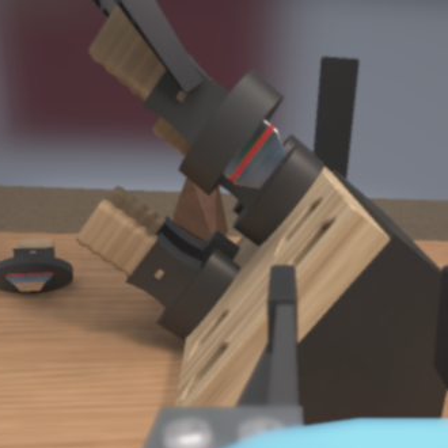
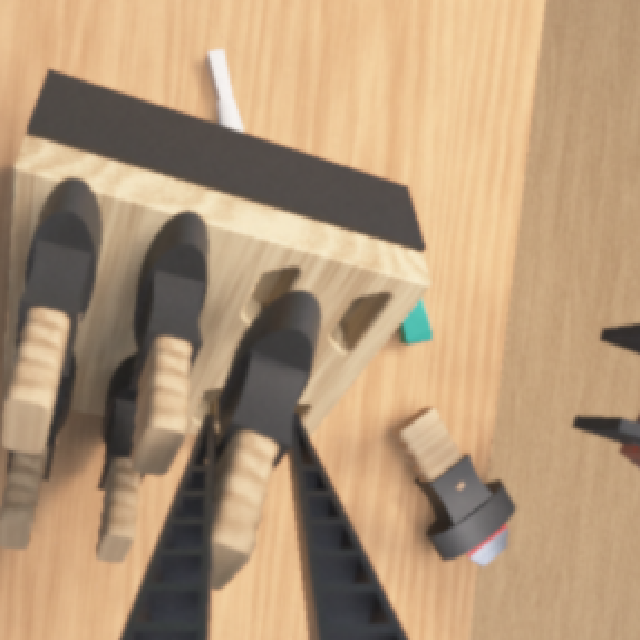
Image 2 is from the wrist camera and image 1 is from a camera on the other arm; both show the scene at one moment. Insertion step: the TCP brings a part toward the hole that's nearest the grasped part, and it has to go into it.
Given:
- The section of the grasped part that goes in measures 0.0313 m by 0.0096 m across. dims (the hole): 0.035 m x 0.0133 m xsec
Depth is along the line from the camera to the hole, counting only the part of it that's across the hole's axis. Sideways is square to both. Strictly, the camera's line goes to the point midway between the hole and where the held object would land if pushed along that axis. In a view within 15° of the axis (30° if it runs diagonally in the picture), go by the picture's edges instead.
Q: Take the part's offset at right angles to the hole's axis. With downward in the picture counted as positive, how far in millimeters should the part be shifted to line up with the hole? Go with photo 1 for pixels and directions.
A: +12.4 mm

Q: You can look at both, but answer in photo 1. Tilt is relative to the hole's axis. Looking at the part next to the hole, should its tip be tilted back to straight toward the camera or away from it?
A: Its tip should be tilted back away from the camera.
